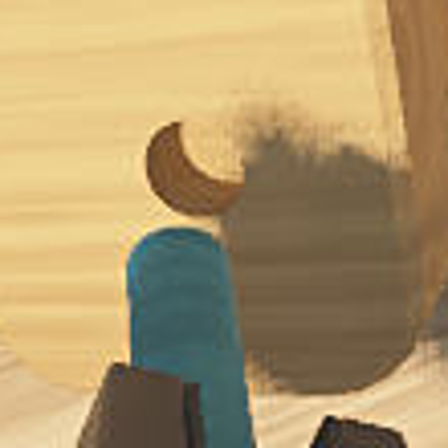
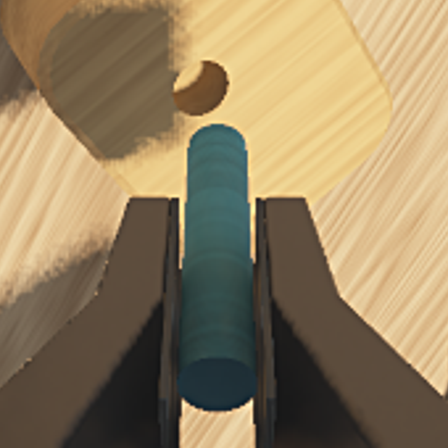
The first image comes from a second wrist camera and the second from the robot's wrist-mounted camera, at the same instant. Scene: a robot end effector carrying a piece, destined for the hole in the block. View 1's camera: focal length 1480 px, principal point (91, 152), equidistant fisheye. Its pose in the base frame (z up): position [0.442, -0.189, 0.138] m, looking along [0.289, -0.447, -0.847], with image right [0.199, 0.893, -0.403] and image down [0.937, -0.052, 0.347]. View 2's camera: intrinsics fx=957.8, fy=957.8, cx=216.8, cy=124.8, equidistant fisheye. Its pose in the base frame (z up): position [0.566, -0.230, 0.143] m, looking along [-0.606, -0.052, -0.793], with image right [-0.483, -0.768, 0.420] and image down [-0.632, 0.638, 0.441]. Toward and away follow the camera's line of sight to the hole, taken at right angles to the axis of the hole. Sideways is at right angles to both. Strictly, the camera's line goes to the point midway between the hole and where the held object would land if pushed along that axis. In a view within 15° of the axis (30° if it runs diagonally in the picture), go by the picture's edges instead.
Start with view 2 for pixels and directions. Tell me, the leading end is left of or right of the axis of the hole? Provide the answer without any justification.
Left

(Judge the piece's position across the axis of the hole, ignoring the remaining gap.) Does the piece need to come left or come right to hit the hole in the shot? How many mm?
Right, 4.3 mm

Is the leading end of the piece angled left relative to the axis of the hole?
No

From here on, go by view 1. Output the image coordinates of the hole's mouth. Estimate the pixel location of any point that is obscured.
(193, 169)

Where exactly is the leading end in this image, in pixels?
(177, 269)

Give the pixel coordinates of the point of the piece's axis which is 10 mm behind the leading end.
(185, 345)

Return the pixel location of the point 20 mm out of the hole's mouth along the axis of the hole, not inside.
(102, 262)

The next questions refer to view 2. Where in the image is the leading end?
(217, 149)

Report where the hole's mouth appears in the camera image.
(201, 88)

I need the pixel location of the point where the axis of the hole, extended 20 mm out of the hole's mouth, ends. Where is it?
(261, 149)

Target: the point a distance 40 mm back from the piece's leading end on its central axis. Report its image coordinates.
(217, 357)

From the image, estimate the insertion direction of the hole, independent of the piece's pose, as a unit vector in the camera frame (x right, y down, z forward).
[-0.42, -0.44, 0.79]

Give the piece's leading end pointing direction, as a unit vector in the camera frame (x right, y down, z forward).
[0.00, -0.51, 0.86]

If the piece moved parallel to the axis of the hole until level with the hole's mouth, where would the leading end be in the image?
(170, 98)

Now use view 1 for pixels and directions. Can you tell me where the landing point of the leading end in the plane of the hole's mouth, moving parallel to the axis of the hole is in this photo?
(244, 190)

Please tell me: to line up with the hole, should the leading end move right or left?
Left

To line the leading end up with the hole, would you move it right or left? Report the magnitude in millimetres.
Left, 4.8 mm

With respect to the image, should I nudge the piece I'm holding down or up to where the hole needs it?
up
